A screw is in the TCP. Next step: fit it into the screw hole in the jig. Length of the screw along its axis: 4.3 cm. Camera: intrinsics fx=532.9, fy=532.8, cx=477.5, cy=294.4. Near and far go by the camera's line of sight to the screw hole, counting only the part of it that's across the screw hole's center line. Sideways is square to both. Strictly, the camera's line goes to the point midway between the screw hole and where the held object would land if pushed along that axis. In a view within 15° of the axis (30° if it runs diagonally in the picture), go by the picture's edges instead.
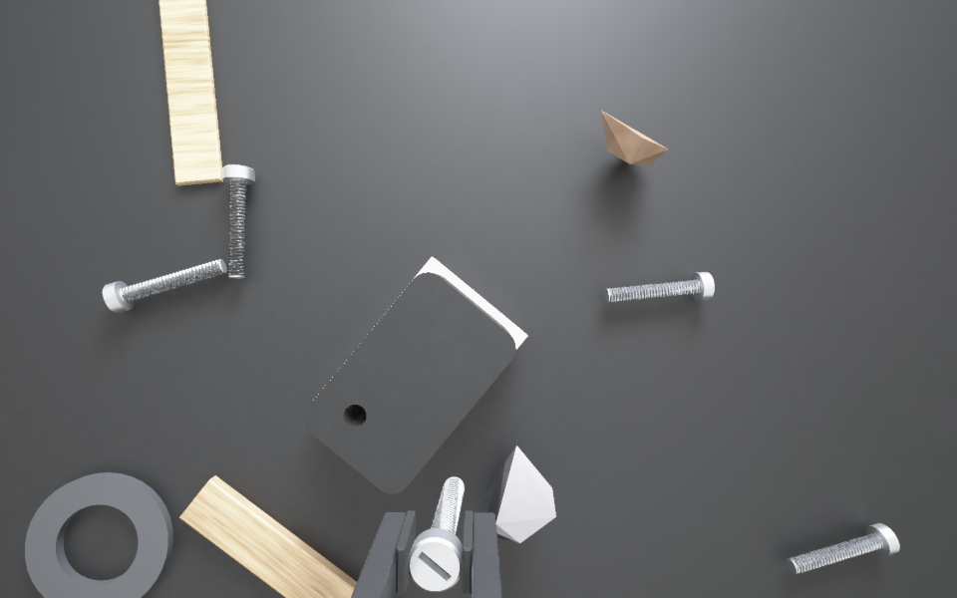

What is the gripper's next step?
Tilt the screw's rear end 3° right, pivoting on its leading end. Shift the screw 35 mm left and 4 mm toward the camera. Then guide it straight in.
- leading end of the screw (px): (454, 486)
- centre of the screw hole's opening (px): (355, 415)
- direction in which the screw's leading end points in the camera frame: [0.05, -0.02, 1.00]
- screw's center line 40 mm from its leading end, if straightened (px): (446, 558)
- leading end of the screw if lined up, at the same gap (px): (346, 424)
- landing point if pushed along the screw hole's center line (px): (455, 474)
